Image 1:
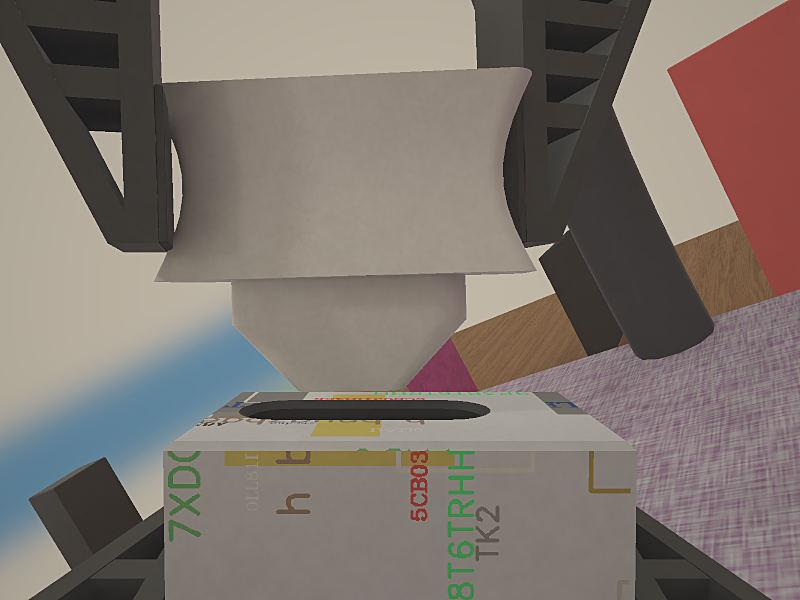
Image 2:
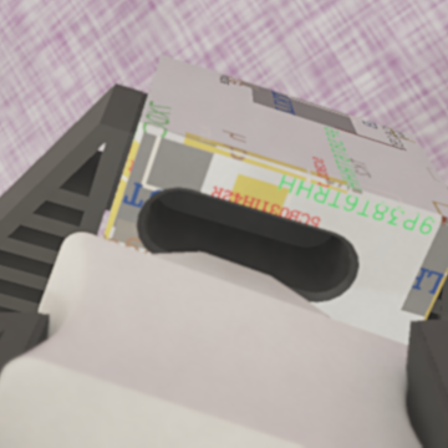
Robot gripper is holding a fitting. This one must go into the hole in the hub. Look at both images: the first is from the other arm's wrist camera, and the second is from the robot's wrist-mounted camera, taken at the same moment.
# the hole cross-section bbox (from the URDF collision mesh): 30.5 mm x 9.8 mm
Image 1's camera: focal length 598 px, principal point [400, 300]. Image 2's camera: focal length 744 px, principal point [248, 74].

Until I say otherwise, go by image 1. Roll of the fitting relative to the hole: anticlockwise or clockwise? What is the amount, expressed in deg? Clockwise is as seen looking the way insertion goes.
Clockwise, 3 degrees
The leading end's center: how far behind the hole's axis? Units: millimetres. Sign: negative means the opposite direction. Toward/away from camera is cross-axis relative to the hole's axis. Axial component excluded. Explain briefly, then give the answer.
Image 1: leading end at [351, 388], hole at [365, 409]
Image 2: leading end at [231, 276], hole at [249, 246]
Let g be the gap along the axis, d the offset away from image 1's camera, and s the offset to the right in image 1
s ≈ -1.8 mm
In image 1 it looks 2.5 mm out along the axis: 0.98 g + 0.21 d = 2.5
In image 2 it looks 3.8 mm out along the axis: 0.5 g - 0.82 d + 0.27 s = 3.8
Solving: g = 3.2 mm, d = -3.2 mm
=> -3.2
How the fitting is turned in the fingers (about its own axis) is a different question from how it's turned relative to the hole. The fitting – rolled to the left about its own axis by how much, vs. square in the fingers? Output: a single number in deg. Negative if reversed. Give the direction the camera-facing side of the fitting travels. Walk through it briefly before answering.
Across its leading end, its midline runs from [298, 389] to [404, 387]
Square in the fingers, that would run from [297, 392] to [401, 384]
So it's rolled about 20° to the left
=> +20
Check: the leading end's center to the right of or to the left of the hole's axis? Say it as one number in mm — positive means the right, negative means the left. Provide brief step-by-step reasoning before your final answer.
Leading end at [351, 388], hole at [365, 409]
Gap along the axis ≈ 3.3 mm
Pushed straight in, it lands at [351, 414]
Its miss has a component of 13.9 px to the left
Scale that way ≈ 7.88 px/mm
Offset = 13.9 / 7.88 = 1.8 mm
=> -1.8
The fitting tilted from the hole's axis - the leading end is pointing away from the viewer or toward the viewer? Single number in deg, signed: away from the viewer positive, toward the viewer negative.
-1
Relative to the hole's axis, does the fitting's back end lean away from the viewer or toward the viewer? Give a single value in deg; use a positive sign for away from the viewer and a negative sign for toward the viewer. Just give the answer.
+1
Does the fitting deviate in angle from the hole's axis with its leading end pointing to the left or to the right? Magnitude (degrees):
Right, 1 degree
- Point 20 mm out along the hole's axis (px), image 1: [364, 255]
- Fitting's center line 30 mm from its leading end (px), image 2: [228, 437]
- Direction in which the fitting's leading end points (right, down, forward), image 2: [-0.01, -0.27, 0.96]
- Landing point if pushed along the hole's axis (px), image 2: [231, 263]
